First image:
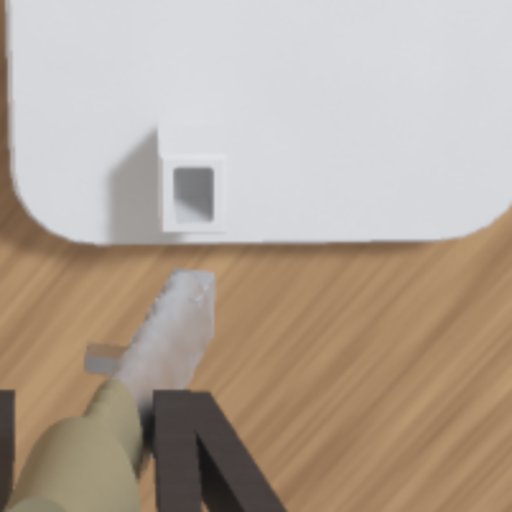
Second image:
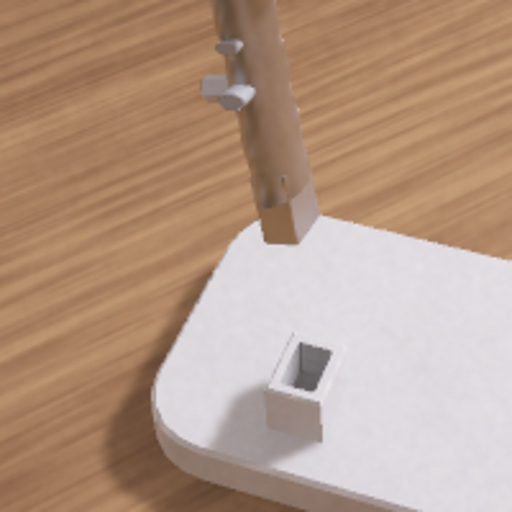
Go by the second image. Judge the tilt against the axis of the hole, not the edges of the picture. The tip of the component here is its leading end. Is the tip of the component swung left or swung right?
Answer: It's swung right.
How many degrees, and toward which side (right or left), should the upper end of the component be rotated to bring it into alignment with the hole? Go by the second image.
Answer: 9° to the right
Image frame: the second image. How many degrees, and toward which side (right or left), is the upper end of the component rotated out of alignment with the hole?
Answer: 9° to the left
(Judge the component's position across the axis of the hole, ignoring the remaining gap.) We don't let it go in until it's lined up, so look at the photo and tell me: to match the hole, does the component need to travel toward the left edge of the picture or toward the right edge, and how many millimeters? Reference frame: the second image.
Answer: Toward the right edge, 1.0 mm
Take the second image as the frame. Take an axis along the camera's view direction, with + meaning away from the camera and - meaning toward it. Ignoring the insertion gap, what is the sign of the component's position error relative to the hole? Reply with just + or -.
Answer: +
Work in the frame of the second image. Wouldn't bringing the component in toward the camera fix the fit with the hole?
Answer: Yes
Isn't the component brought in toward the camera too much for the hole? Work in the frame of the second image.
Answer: No
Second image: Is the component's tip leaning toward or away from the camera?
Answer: It's leaning toward the camera.
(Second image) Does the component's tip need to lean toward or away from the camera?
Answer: It needs to lean away from the camera.
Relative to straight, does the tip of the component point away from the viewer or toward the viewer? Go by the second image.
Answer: toward
